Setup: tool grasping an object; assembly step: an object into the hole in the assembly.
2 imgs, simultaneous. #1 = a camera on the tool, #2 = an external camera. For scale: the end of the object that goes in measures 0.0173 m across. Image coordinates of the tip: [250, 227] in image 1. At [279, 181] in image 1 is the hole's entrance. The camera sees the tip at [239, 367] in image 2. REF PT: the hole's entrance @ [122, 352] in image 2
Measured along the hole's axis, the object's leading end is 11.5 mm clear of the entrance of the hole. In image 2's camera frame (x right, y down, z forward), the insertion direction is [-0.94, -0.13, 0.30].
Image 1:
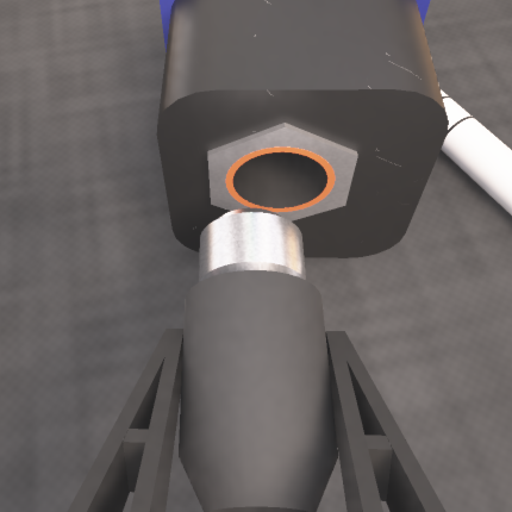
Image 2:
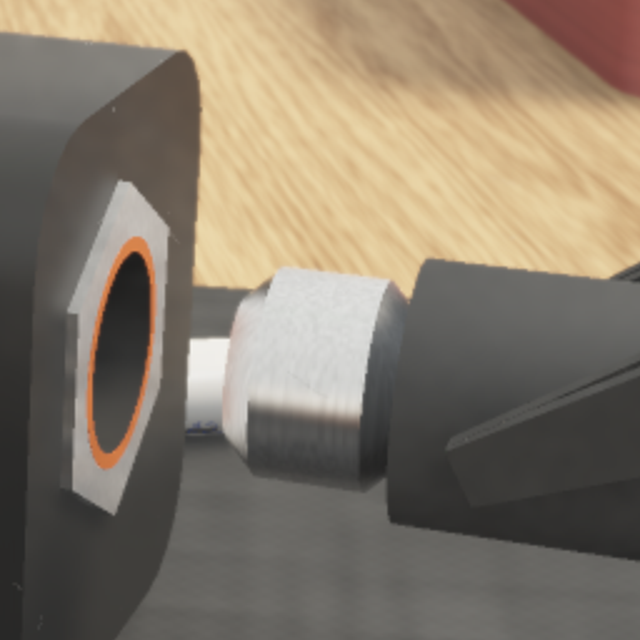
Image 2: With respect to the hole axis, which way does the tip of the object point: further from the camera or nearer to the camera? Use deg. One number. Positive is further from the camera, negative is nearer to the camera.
-1
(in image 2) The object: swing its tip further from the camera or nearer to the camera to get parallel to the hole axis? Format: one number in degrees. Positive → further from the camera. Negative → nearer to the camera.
1
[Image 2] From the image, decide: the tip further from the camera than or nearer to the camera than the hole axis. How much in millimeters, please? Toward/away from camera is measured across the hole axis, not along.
Nearer, 5.9 mm
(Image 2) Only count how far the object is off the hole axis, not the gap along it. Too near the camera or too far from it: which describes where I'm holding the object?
Too near the camera.
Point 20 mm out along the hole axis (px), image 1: [283, 278]
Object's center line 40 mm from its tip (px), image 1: [258, 484]
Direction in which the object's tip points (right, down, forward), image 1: [0.02, -0.80, 0.60]
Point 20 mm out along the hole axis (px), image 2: [354, 386]
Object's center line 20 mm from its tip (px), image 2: [486, 401]
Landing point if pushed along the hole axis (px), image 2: [104, 348]
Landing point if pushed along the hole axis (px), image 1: [250, 174]
